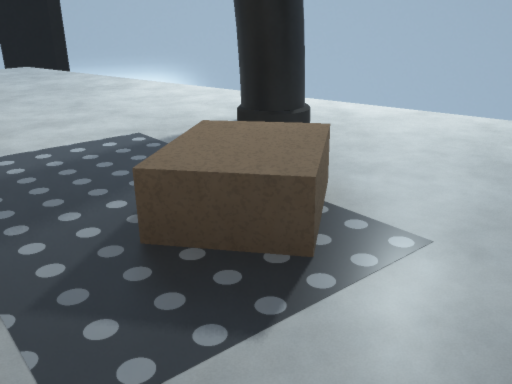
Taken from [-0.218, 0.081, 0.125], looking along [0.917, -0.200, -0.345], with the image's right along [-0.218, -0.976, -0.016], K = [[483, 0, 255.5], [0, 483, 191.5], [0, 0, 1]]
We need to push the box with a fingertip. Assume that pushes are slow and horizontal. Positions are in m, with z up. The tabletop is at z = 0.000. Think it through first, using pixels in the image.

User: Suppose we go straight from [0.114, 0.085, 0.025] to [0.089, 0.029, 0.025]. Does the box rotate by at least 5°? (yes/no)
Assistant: Center of mass: [247, 175]
Path: [149, 167] to [234, 171]
Looking along the push, its line passes 0.001 m left of the center of mass.
That leaves almost no lever to turn it.
Answer: no
